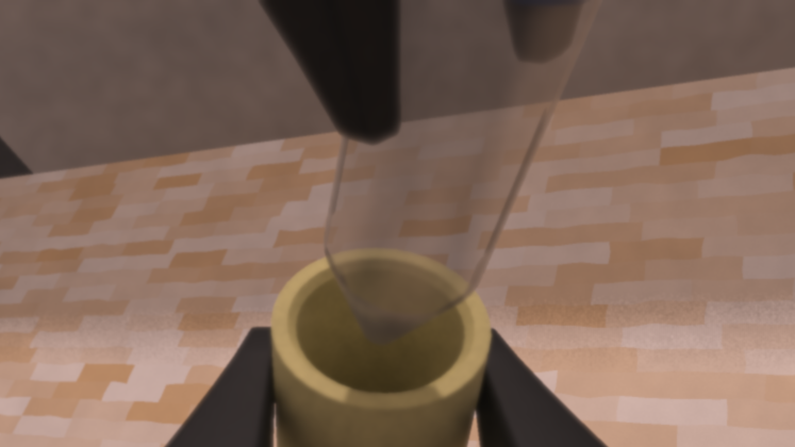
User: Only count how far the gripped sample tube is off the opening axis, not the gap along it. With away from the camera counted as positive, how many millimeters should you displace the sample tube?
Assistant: 2.5 mm
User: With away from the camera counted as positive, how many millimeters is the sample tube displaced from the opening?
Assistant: -2.5 mm
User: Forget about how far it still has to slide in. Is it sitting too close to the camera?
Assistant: Yes
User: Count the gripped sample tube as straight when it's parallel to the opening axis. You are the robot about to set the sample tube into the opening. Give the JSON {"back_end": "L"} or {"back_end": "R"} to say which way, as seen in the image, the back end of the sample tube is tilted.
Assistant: {"back_end": "R"}
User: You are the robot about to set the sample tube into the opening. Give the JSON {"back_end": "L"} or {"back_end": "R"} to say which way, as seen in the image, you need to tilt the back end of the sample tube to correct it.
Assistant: {"back_end": "L"}
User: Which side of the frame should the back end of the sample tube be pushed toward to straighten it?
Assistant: Left
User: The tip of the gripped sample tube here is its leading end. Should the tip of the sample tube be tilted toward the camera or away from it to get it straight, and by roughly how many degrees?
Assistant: Toward the camera, 8°
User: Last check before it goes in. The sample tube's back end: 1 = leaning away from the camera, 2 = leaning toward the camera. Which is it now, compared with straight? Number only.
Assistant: 2
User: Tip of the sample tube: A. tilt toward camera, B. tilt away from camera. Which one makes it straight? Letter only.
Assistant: A
